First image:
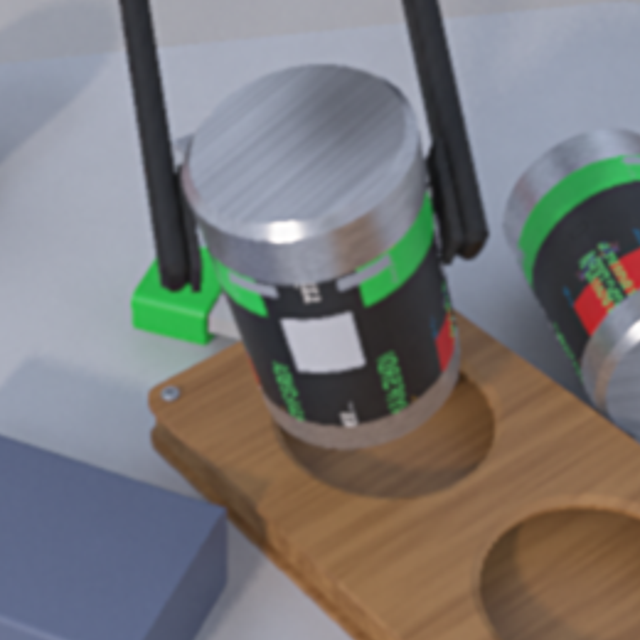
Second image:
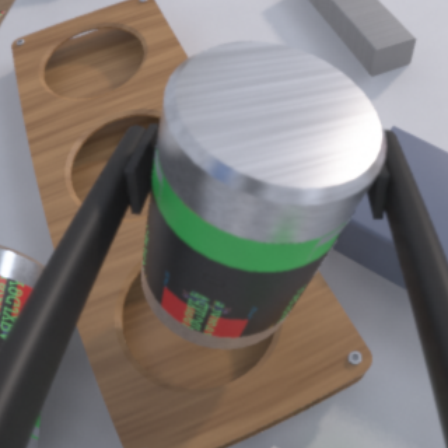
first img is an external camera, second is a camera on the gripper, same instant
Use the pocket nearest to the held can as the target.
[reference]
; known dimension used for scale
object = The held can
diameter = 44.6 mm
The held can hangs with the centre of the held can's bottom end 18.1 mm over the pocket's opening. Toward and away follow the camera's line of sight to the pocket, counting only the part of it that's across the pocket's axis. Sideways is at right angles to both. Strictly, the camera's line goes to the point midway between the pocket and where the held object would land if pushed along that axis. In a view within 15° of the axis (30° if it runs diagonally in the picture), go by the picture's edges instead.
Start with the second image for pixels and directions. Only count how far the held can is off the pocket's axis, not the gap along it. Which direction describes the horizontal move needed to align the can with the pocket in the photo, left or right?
Left

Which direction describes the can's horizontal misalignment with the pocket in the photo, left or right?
Right

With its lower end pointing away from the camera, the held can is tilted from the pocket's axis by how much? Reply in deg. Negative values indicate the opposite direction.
-1

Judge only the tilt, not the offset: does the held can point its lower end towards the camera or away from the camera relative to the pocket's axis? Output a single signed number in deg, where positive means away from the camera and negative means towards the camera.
-1

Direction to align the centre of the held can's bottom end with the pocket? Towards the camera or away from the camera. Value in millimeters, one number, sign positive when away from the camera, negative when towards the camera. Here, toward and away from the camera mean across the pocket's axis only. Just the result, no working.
-0.5

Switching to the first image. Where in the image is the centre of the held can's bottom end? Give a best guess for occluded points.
x=360, y=371

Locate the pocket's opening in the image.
x=387, y=414

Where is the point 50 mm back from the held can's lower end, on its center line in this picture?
x=316, y=215

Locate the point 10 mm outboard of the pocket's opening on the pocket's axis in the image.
x=390, y=383

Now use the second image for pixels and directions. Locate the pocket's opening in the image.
x=197, y=311

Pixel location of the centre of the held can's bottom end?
x=218, y=280

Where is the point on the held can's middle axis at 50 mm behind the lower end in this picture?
x=257, y=170

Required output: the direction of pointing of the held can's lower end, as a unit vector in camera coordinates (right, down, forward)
[-0.26, 0.72, 0.64]

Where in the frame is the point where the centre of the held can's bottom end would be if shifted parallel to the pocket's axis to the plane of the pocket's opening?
x=223, y=302

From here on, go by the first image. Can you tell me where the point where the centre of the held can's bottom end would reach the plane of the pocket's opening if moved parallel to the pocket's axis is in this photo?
x=356, y=429
